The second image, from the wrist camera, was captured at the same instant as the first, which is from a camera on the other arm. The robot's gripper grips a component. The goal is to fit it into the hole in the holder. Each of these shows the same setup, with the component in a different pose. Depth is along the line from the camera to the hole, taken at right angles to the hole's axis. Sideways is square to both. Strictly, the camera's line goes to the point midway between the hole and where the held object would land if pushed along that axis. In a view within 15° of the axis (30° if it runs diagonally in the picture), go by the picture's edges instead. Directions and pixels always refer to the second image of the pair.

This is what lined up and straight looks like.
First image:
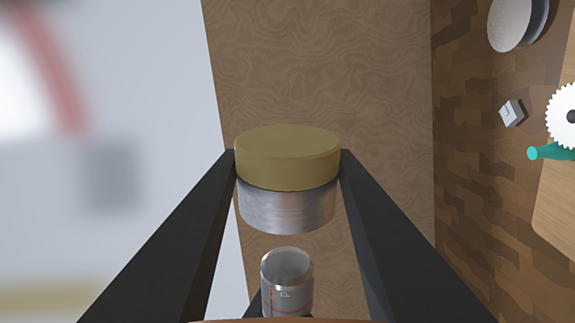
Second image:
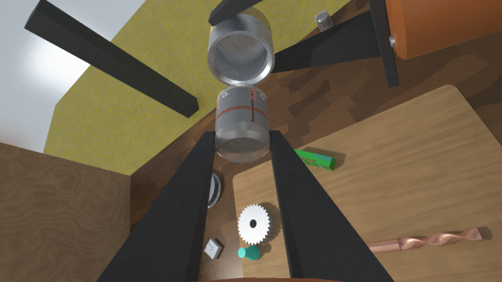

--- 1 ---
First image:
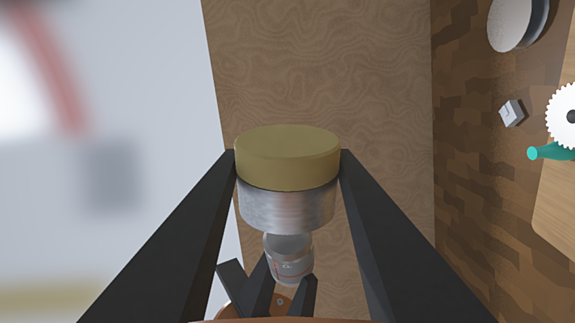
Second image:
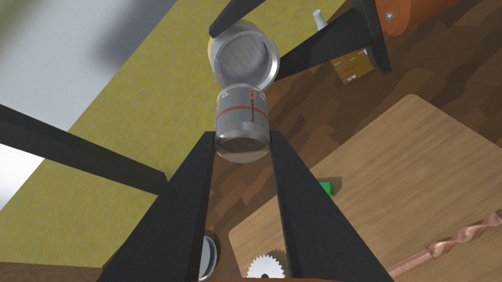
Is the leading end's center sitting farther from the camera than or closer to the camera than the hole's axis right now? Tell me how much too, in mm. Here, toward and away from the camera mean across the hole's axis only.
Farther, 1.4 mm
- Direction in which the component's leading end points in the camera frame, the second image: [-0.03, -0.81, 0.58]

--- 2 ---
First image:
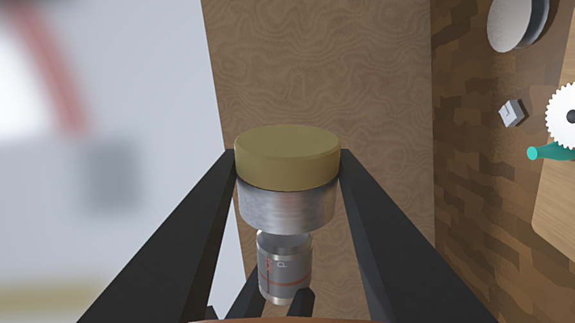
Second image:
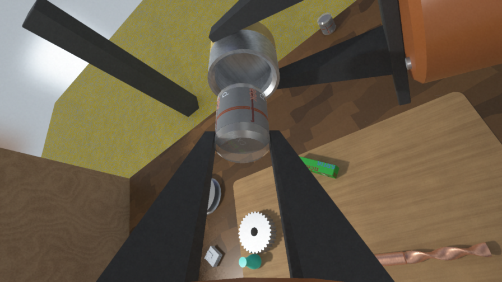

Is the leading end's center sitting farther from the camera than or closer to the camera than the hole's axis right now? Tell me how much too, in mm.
Closer, 0.6 mm
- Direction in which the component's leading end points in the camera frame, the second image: [-0.03, -0.82, 0.57]
